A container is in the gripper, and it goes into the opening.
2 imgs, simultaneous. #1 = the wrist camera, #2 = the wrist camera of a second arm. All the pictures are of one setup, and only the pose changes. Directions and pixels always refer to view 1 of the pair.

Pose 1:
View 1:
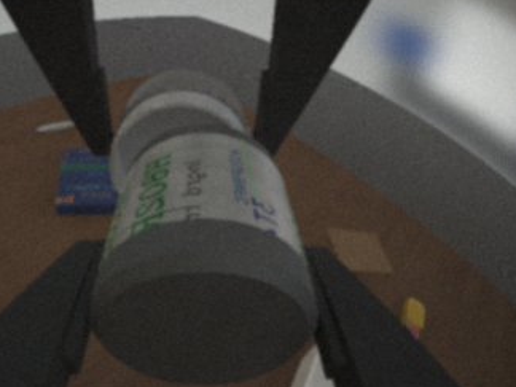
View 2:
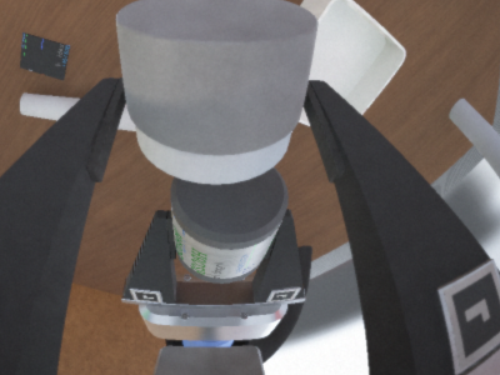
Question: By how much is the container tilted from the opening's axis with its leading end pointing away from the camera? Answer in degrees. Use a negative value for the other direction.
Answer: -3

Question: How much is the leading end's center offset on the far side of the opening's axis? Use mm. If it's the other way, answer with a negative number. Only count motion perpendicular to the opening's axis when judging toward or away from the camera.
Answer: -5.5

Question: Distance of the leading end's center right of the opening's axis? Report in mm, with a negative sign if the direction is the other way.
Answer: 6.6
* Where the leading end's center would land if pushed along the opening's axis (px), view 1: (202, 155)

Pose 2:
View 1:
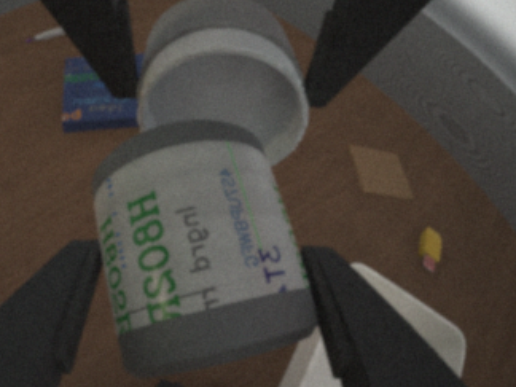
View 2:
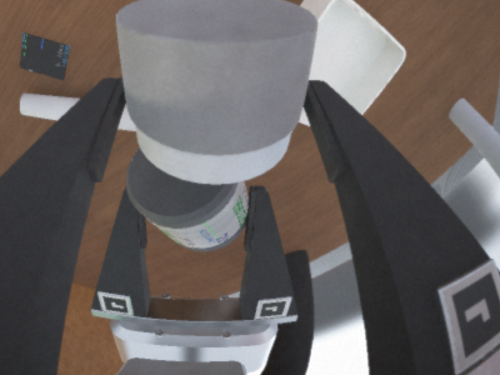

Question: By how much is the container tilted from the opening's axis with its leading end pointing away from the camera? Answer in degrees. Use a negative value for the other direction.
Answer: -15

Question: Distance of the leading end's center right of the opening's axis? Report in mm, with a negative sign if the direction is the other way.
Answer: -11.8
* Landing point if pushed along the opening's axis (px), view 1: (179, 122)

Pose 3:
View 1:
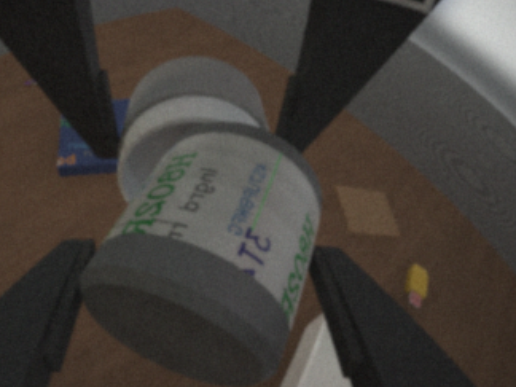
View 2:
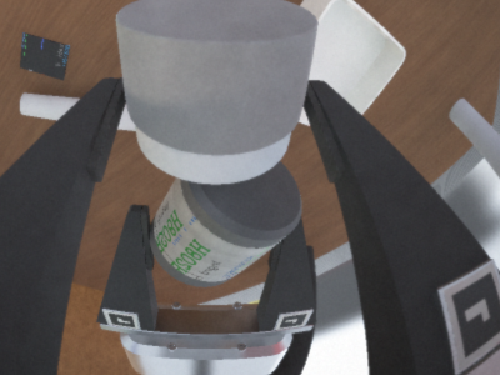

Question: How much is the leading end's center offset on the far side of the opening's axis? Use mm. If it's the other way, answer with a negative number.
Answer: -9.0

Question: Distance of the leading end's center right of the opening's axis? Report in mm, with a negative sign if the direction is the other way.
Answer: 12.9
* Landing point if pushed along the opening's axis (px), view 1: (239, 157)
